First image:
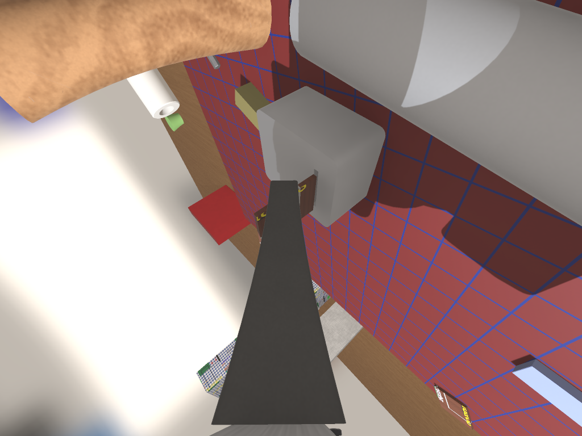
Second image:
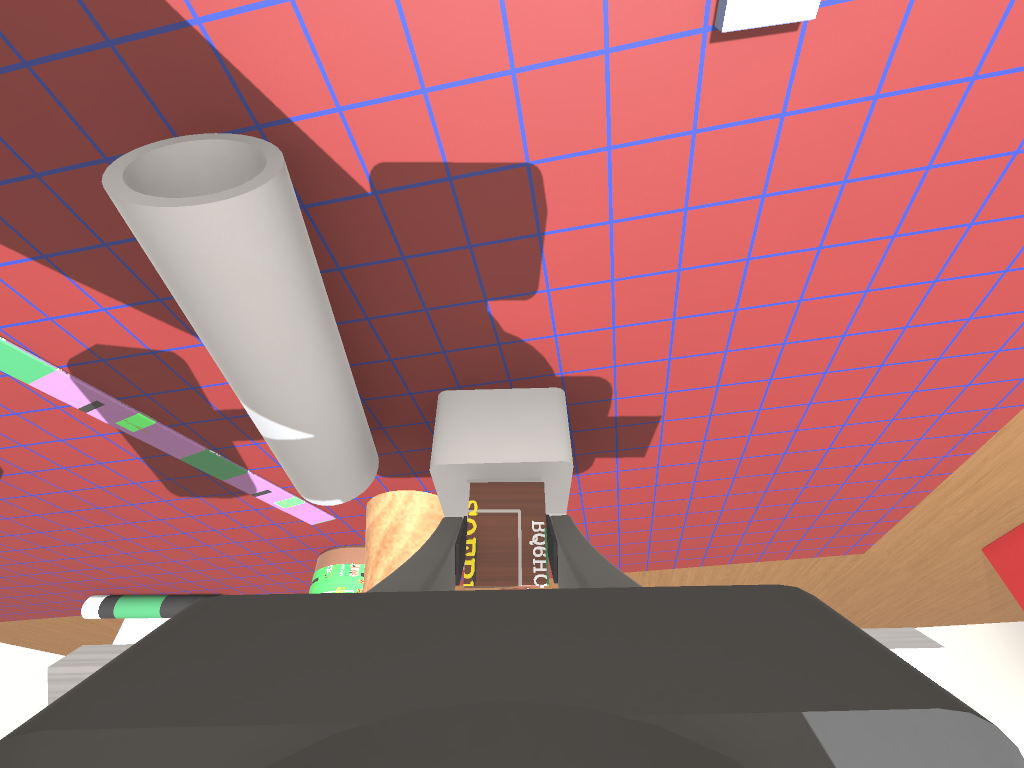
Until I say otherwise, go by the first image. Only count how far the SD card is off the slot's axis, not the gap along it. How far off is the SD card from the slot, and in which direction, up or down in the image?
1.2 mm down
